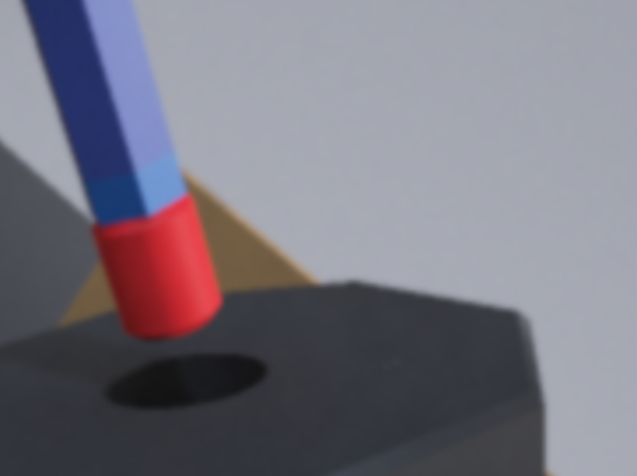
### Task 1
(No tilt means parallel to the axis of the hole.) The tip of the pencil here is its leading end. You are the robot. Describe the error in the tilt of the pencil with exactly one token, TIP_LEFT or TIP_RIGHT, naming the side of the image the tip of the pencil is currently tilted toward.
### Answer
TIP_RIGHT

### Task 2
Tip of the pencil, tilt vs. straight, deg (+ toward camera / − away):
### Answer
-5°

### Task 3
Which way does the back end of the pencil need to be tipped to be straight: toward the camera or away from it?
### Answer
The back end needs to be tipped away from the camera.

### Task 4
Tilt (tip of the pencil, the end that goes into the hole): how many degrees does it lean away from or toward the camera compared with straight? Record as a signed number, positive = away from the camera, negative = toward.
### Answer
5°

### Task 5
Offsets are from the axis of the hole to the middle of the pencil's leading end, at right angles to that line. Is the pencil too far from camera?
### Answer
No
